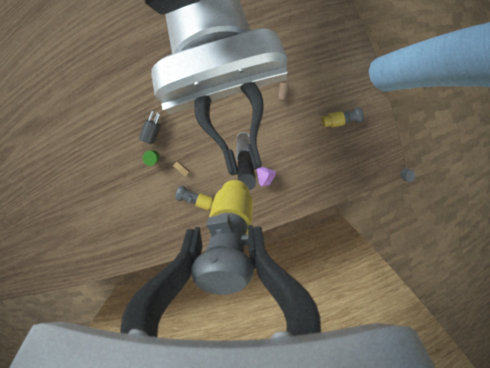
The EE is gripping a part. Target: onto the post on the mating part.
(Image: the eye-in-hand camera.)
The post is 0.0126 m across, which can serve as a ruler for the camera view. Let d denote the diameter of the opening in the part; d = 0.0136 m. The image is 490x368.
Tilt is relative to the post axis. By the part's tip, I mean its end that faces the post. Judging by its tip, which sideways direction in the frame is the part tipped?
Right

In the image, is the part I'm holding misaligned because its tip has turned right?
Yes

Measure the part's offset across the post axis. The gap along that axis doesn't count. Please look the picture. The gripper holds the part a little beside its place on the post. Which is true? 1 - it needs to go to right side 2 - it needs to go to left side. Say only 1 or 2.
1

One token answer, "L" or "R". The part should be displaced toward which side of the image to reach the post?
R

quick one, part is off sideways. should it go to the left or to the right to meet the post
to the right

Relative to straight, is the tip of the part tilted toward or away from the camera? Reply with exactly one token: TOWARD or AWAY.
TOWARD

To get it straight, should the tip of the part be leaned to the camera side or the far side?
Lean it 5° to the far side.

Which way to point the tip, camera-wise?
Away from the camera.
